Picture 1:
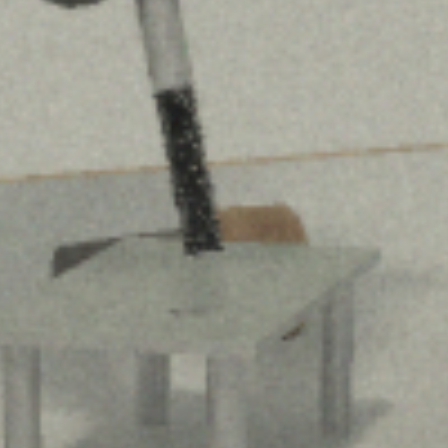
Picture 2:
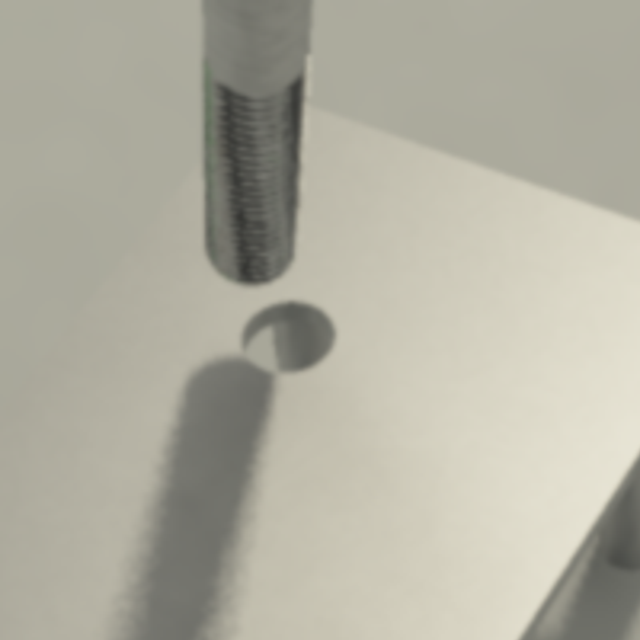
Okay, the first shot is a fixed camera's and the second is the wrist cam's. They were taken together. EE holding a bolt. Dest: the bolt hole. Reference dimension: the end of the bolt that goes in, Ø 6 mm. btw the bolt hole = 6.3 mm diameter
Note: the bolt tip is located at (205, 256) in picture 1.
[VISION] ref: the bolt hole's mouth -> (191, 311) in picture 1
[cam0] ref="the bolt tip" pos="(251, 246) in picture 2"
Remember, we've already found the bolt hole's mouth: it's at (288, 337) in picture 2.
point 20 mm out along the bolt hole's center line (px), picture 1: (190, 162)
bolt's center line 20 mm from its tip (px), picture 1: (177, 108)
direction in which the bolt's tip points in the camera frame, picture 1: [0.19, 0.98, -0.03]
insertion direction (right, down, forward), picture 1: [-0.01, 0.98, 0.22]
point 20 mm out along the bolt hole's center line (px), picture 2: (258, 102)
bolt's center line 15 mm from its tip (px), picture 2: (254, 120)
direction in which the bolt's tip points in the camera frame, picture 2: [-0.02, 0.23, 0.97]
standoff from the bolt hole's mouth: 7.5 mm
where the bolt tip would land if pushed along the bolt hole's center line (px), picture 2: (262, 327)
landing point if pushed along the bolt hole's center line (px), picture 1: (205, 312)
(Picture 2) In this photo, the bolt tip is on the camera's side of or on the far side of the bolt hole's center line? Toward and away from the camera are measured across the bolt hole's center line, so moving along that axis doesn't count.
far side
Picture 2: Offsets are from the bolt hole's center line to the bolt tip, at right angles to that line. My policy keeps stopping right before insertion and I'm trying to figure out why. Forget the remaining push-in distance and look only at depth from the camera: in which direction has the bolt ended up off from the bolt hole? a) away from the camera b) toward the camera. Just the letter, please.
a
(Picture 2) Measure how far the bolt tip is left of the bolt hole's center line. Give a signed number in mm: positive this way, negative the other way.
+1.6
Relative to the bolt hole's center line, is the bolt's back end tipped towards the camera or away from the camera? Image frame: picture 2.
towards
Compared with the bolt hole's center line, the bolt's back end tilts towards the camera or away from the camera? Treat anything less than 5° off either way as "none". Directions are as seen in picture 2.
towards
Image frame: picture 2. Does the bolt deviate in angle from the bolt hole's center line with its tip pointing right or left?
left
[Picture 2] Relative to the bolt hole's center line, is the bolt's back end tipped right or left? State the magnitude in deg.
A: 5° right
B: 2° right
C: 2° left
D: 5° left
A
